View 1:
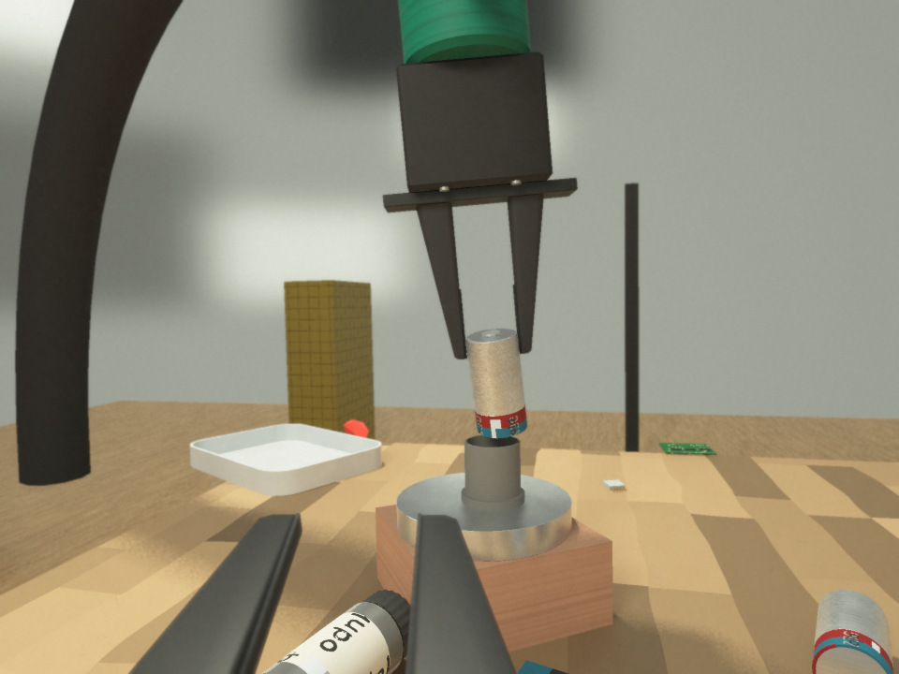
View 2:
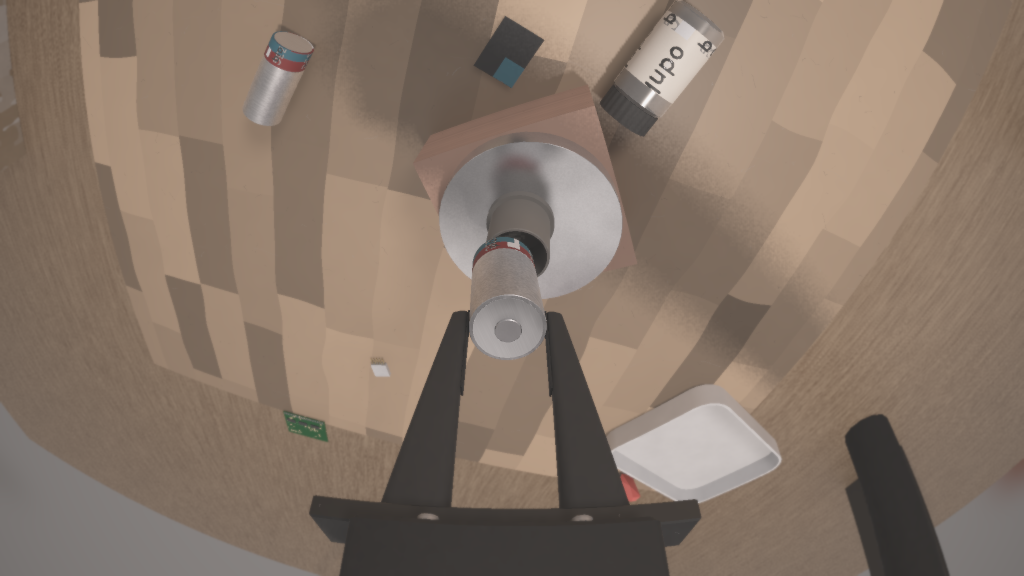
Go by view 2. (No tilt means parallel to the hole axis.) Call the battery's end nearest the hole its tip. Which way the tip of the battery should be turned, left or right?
It should be turned to the right.
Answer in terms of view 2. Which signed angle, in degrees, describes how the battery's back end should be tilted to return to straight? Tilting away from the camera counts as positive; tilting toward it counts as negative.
+11°
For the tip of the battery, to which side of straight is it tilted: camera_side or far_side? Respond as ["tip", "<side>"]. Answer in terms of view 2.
["tip", "far_side"]
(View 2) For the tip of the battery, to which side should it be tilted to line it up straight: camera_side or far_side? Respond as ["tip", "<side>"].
["tip", "camera_side"]
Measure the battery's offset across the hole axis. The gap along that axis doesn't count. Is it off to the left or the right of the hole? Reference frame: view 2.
left
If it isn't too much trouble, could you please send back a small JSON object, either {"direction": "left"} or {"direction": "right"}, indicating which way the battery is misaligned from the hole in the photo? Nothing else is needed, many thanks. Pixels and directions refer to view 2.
{"direction": "left"}
